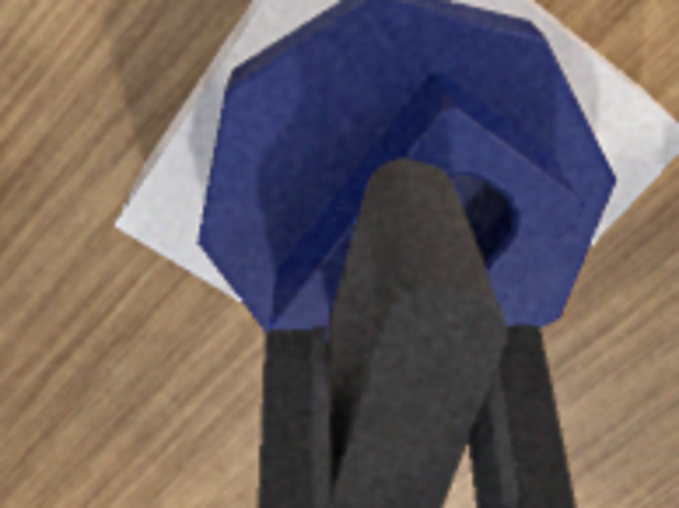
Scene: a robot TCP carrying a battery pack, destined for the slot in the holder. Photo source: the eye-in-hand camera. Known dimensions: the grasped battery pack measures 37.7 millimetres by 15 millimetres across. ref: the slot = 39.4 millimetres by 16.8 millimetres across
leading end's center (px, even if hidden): [389, 263]
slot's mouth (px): [421, 273]
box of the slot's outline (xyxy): [334, 178, 512, 357]
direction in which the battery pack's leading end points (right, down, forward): [-0.01, -0.44, 0.90]
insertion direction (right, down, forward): [-0.01, -0.48, 0.88]
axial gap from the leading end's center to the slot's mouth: 4 mm
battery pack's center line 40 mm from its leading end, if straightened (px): [408, 400]
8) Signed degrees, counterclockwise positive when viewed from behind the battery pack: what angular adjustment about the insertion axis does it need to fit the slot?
-22
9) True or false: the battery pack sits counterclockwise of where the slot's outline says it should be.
True.
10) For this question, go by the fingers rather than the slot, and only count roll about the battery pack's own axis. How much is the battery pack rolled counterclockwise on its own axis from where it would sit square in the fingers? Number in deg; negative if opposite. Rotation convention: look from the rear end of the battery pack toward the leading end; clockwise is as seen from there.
-15
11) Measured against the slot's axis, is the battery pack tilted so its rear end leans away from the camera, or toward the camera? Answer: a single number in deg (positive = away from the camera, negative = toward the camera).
-3
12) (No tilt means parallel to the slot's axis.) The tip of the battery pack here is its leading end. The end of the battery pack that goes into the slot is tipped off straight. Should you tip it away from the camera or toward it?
toward
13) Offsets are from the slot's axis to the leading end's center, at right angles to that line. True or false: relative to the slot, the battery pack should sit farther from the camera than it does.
True
